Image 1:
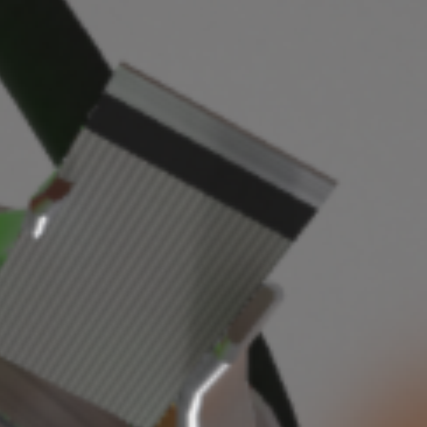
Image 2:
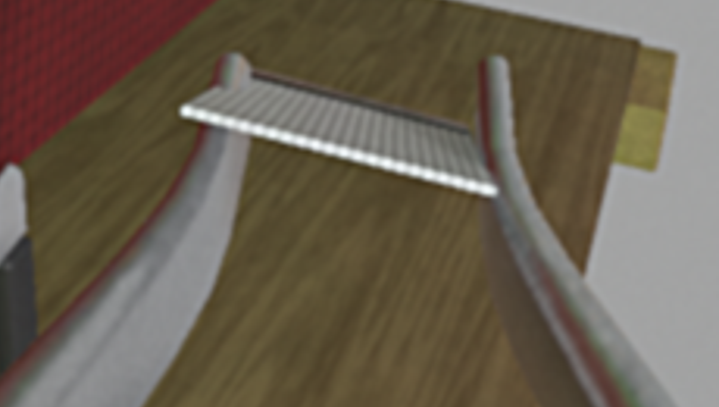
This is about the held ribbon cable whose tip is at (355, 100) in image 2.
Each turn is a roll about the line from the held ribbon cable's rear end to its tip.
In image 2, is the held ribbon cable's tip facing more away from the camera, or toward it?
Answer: Away
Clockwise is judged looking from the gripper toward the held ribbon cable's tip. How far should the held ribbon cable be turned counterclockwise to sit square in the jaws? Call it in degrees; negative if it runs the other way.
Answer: 14
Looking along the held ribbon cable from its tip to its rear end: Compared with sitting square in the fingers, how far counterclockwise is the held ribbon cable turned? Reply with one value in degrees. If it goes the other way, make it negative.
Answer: 14
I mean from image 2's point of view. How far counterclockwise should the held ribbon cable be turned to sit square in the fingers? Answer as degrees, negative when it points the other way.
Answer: 14
